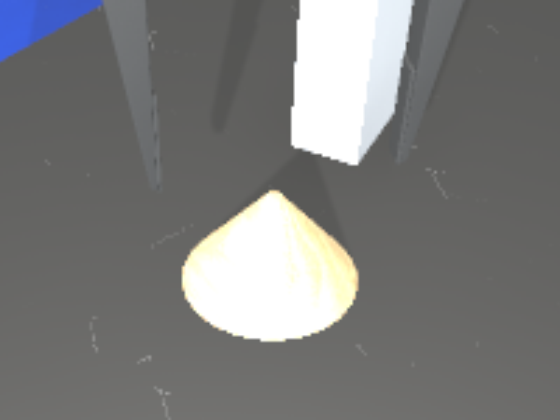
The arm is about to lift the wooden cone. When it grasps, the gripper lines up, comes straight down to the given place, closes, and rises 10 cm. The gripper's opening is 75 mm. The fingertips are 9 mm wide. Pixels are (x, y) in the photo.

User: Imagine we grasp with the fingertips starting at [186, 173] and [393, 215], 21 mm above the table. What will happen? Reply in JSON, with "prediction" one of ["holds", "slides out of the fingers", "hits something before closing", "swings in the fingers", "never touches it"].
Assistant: {"prediction": "never touches it"}
